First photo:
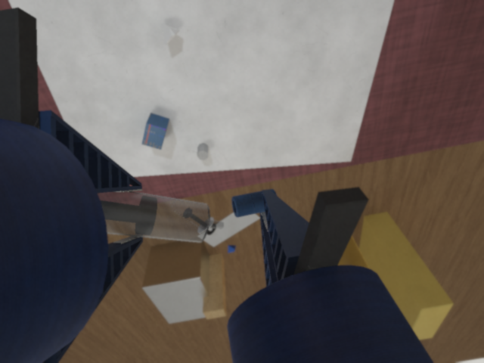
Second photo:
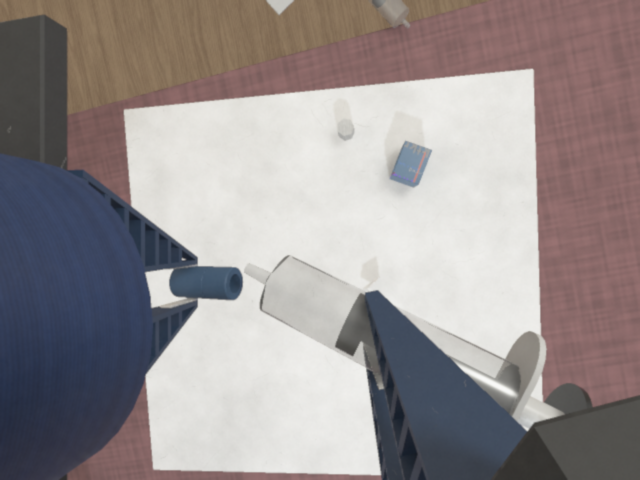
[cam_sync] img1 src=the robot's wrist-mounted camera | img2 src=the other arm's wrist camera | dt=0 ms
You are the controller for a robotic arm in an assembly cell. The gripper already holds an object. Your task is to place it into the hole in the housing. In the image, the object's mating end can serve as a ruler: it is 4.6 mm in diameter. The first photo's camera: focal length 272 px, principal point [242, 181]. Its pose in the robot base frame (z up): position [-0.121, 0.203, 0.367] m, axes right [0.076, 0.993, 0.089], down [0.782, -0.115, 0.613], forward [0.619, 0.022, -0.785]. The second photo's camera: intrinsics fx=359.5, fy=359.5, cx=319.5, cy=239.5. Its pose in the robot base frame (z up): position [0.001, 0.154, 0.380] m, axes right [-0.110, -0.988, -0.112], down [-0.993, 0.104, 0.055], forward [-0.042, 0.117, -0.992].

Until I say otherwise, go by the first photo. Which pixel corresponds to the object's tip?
[222, 225]
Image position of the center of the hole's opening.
[234, 207]
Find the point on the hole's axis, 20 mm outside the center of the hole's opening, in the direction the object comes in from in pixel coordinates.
[198, 214]
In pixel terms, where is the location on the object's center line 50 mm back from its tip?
[125, 212]
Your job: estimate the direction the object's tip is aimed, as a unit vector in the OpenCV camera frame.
[0.87, 0.19, 0.45]
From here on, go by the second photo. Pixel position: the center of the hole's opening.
[235, 283]
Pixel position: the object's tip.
[247, 267]
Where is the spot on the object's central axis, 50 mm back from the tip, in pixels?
[385, 338]
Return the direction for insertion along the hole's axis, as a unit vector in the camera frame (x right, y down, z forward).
[-0.95, 0.00, 0.32]
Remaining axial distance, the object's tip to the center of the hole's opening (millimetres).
8 mm
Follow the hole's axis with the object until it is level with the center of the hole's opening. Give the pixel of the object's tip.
[225, 267]
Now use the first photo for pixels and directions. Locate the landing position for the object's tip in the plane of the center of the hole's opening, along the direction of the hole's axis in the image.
[237, 222]
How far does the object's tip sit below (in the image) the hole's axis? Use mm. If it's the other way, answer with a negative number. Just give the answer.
9
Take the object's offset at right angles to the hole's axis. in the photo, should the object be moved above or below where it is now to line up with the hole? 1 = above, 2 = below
1
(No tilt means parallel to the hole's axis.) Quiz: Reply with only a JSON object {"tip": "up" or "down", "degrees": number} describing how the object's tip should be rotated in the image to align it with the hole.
{"tip": "up", "degrees": 18}
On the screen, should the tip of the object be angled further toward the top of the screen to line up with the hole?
Yes
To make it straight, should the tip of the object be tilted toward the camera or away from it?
The tip should be tilted 16° toward the camera.
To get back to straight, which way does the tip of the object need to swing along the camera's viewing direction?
Toward the camera
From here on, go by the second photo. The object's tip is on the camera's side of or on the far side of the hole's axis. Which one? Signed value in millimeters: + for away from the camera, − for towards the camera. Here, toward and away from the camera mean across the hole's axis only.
-7
